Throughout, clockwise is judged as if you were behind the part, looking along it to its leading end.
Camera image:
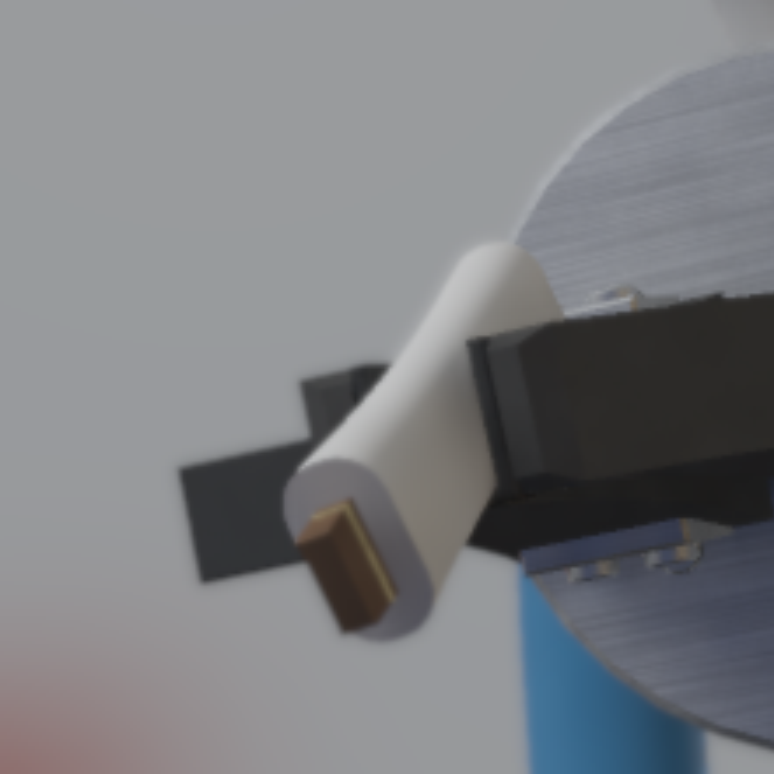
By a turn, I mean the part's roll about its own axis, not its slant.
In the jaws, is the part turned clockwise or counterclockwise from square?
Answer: Clockwise
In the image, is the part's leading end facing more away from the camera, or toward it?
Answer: Toward
